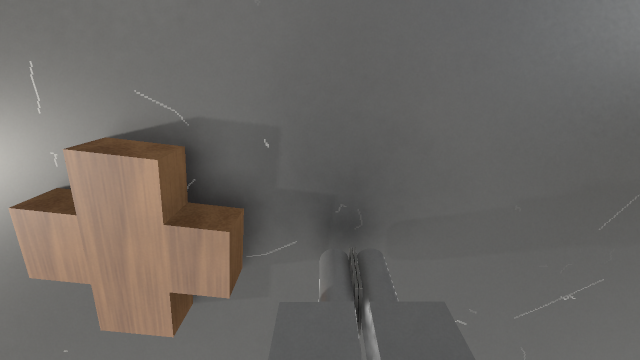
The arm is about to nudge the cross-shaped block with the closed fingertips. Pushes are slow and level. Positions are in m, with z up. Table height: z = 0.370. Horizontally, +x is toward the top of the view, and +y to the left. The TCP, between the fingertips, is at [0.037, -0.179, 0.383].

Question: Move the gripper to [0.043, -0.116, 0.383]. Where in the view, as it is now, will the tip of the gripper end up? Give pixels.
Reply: [188, 252]

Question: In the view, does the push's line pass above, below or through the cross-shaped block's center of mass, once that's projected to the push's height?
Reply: Through it

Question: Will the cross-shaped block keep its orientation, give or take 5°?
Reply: Yes

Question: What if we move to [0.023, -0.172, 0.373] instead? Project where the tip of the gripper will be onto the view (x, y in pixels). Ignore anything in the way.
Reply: [332, 278]

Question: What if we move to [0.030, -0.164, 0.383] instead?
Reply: [313, 281]
